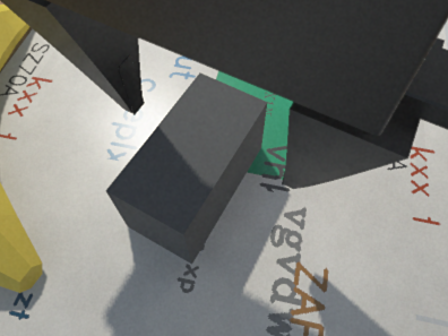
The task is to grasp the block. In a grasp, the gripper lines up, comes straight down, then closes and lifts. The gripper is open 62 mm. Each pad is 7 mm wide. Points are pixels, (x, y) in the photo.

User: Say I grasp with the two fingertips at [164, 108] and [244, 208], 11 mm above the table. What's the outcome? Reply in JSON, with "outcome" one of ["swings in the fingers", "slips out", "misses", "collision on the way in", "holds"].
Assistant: {"outcome": "holds"}
